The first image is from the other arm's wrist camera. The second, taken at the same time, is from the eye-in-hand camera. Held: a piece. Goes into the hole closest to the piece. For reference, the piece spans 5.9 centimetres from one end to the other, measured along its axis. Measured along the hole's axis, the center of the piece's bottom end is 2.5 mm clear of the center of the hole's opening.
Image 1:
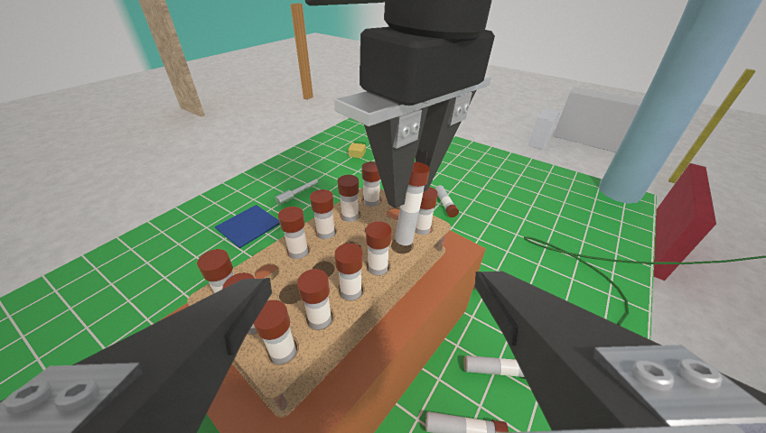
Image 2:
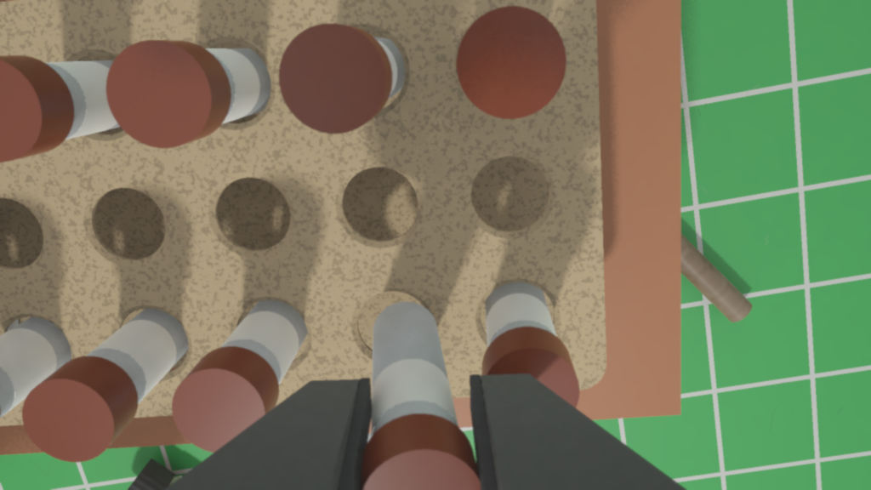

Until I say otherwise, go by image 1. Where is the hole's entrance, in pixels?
[401, 245]

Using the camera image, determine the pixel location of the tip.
[403, 240]

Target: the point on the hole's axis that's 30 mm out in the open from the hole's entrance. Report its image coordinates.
[404, 213]

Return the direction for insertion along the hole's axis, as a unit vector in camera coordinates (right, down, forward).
[-0.02, 0.77, 0.64]

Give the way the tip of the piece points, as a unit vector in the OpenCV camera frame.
[-0.11, 0.82, 0.57]

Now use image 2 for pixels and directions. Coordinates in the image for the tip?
[405, 330]

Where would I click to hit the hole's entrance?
[393, 327]

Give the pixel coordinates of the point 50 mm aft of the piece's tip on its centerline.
[418, 463]

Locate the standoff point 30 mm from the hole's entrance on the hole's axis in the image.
[375, 393]

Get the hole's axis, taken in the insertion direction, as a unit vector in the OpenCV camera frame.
[0.04, -0.27, 0.96]

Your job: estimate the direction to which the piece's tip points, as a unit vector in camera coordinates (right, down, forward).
[-0.09, -0.26, 0.96]

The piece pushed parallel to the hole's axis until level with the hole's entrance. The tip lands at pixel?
[406, 325]

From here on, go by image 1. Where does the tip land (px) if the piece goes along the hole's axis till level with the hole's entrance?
[403, 242]

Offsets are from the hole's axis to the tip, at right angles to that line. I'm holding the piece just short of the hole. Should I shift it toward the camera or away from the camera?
I should shift it toward the camera.

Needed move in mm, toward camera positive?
2.4 mm

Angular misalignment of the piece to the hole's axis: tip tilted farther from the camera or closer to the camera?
Closer

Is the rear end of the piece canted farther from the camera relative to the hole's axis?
Yes

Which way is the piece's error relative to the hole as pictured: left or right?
Right

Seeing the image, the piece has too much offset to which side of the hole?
The right

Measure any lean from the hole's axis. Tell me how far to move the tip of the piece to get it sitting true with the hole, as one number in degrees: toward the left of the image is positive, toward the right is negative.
-4.3°
